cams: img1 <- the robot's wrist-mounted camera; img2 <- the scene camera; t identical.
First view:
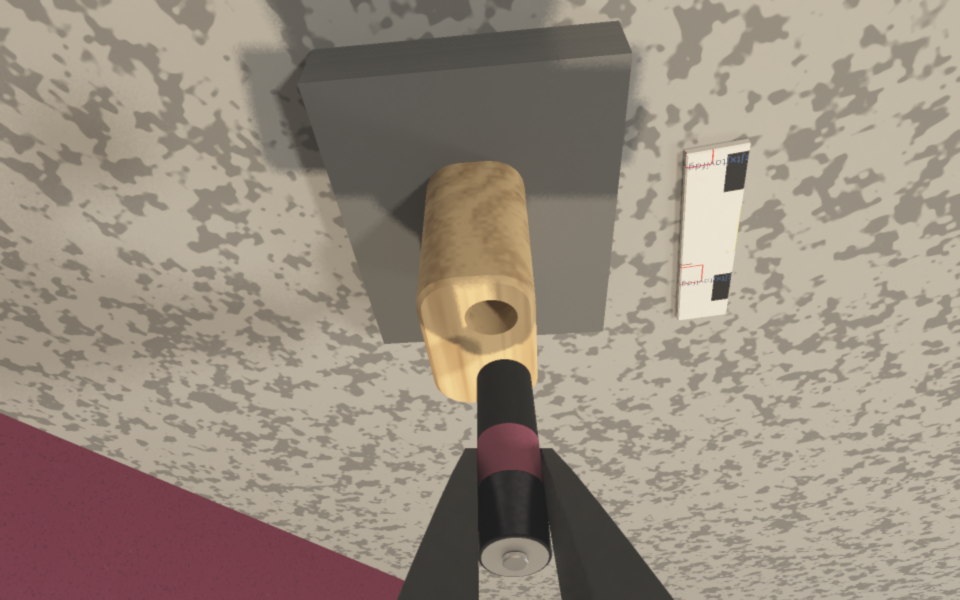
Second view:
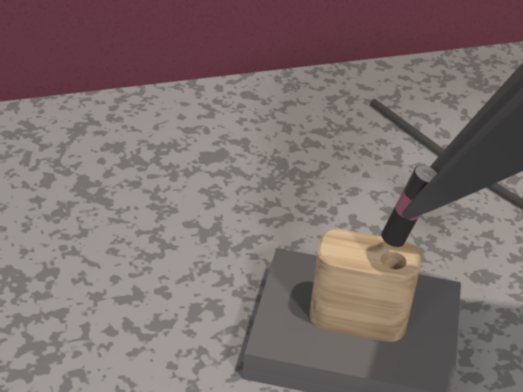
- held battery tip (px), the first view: [503, 378]
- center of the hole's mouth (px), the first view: [491, 317]
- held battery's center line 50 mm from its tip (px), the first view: [515, 557]
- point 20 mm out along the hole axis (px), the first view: [492, 376]
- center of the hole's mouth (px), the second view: [393, 260]
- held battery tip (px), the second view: [392, 238]
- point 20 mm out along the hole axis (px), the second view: [399, 234]
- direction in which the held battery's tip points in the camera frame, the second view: [-0.27, 0.71, 0.65]
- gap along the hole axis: 18.6 mm
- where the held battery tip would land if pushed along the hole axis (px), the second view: [388, 262]
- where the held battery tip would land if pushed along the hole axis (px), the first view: [501, 324]

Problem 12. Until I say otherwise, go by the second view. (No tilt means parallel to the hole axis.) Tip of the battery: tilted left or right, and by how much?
Left by 13°

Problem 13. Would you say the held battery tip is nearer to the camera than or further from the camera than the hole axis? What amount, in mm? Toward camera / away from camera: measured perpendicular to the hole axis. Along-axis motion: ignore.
nearer, 2.9 mm

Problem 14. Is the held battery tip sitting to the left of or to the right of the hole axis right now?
left

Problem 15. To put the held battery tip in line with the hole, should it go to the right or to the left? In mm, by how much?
right, 2.9 mm

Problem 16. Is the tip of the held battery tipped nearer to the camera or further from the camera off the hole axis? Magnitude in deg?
further, 1°

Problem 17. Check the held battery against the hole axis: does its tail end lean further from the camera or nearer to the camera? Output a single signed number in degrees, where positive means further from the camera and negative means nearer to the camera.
-1

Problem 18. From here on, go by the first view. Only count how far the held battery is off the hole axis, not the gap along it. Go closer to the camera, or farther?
Closer.

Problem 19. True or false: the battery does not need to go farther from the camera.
True
